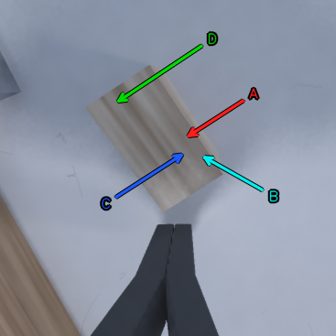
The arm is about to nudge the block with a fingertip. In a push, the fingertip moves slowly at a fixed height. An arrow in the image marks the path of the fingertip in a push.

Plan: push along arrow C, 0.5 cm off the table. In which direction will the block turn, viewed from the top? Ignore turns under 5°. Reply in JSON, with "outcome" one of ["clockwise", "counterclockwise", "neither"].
{"outcome": "counterclockwise"}
